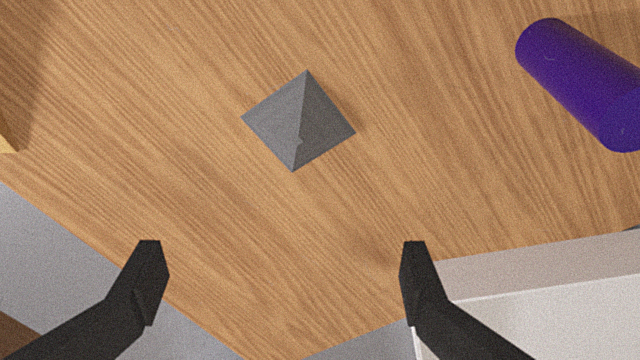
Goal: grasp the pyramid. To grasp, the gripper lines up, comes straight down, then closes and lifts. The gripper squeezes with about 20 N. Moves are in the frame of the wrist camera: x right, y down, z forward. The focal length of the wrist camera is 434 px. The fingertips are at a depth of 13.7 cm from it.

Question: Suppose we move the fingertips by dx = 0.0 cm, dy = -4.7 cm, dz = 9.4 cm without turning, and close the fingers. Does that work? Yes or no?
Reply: No

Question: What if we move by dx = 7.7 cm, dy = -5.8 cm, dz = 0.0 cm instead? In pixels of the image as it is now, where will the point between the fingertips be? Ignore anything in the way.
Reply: (528, 73)

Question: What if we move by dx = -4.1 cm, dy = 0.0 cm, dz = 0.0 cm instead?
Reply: (154, 258)

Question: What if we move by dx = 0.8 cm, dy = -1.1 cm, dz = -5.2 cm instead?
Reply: (300, 248)

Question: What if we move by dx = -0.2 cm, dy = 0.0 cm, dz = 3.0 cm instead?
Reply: (285, 244)
